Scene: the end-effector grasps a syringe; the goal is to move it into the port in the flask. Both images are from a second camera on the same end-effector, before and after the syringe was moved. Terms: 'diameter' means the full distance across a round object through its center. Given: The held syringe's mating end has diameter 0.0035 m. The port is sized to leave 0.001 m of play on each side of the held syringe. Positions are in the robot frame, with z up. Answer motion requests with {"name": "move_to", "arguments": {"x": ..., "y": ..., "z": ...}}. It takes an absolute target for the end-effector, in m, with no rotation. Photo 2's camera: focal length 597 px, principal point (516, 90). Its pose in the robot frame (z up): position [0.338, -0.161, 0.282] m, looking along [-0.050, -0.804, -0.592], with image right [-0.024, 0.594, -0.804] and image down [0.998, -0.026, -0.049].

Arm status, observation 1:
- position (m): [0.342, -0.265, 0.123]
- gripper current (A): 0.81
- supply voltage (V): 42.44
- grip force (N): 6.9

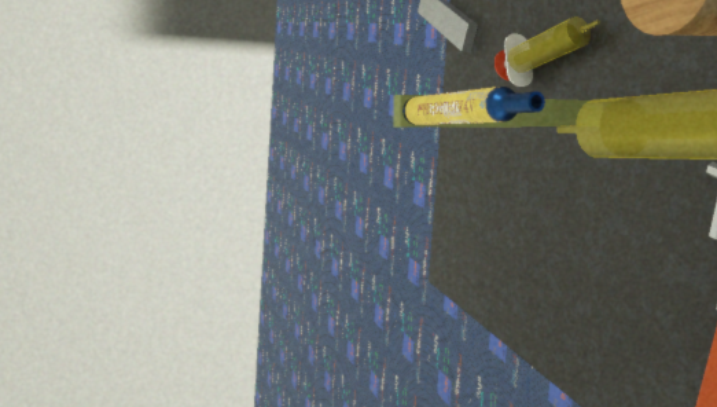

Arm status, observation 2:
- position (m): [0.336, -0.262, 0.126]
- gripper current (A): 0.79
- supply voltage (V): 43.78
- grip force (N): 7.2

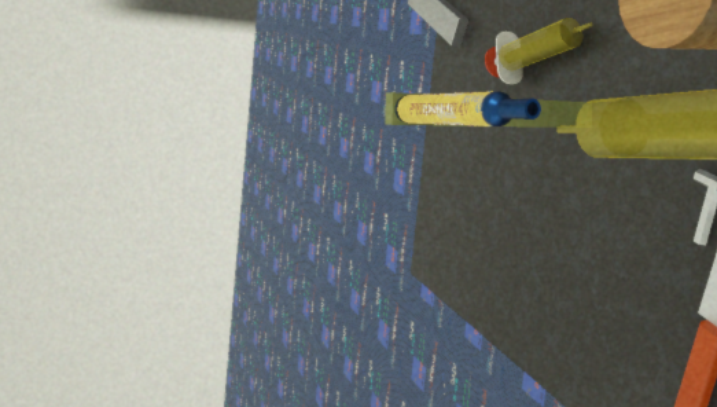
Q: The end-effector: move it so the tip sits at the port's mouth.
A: {"name": "move_to", "arguments": {"x": 0.328, "y": -0.269, "z": 0.134}}
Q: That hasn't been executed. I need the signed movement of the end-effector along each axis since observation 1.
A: [-0.006, 0.003, 0.003]
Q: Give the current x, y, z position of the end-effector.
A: [0.336, -0.262, 0.126]
